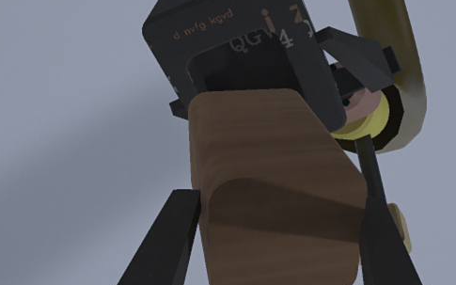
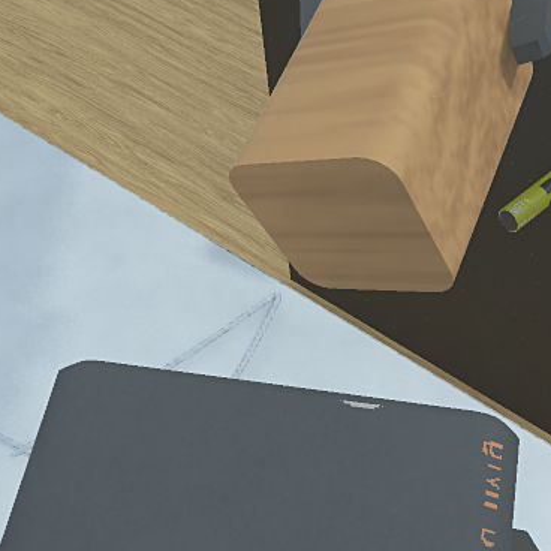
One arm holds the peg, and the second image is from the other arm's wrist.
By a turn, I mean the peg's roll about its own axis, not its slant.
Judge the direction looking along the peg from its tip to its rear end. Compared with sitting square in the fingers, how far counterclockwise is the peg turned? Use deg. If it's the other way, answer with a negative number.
-1
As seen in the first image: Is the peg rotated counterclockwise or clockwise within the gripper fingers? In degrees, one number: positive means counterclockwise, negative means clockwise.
1
